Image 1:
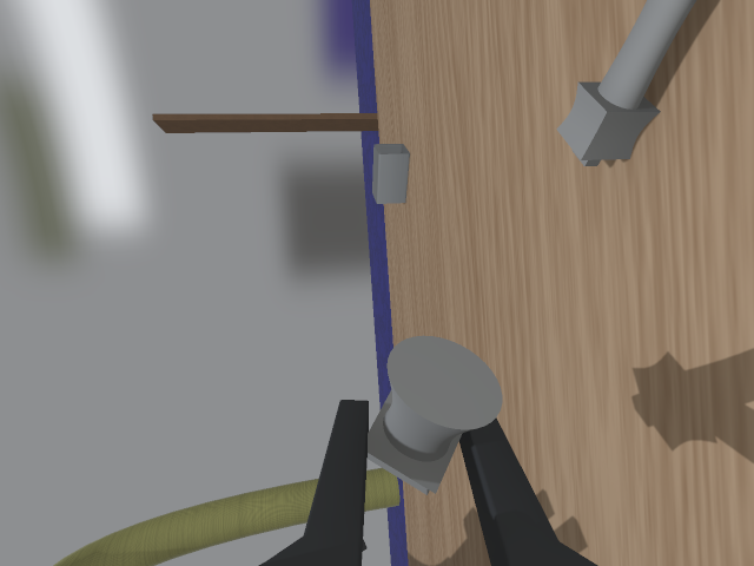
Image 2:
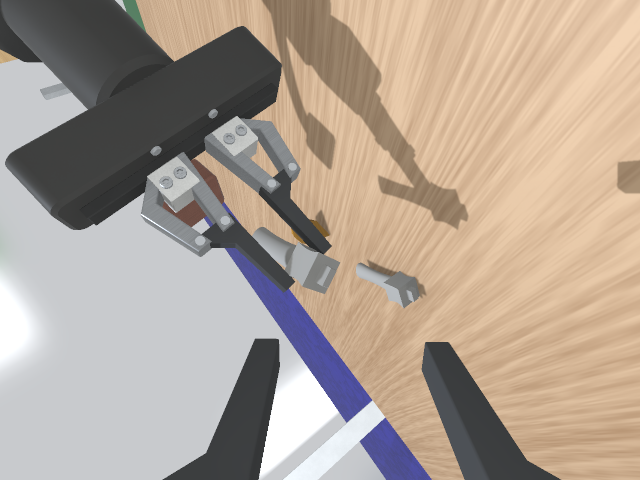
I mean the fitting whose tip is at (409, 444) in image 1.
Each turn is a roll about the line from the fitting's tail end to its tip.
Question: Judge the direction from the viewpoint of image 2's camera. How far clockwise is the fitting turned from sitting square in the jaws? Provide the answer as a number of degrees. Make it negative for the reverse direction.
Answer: -28
